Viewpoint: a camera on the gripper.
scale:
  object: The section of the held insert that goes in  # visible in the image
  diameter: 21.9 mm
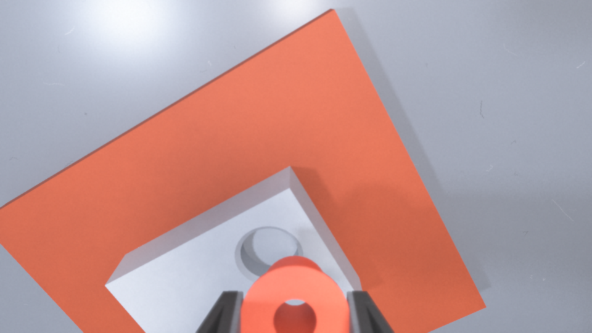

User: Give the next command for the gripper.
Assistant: Tilt the held insert's tail end 20 deg away from the viewer, pivoting on its leading end. Shift the held insert 9.8 mm to the left and 1.8 mm away from the viewer. Then push it straight in.
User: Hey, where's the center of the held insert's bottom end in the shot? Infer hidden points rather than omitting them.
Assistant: [294, 288]
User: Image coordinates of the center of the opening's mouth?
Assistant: [269, 256]
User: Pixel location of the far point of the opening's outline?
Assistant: [268, 281]
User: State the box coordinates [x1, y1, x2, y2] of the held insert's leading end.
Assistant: [262, 255, 327, 320]
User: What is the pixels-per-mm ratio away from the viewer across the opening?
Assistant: 2.2
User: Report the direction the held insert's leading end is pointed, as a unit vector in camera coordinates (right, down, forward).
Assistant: [0.00, -0.01, 1.00]
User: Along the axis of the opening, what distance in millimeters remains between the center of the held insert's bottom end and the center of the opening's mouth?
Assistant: 21.1 mm
